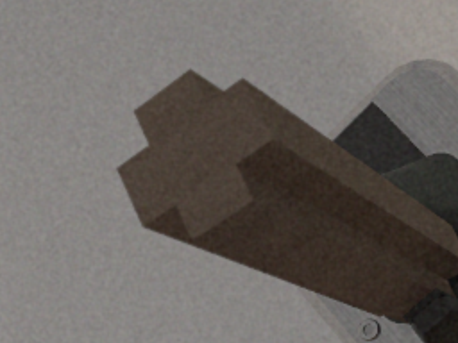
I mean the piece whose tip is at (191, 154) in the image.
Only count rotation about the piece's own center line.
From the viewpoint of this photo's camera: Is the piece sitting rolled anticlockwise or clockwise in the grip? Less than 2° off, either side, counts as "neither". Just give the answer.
Clockwise
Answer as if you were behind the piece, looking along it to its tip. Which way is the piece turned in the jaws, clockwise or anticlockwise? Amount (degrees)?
Anticlockwise, 14°
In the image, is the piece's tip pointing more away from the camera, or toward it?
Toward
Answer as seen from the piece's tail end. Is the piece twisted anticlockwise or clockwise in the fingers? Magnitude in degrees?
Anticlockwise, 14°
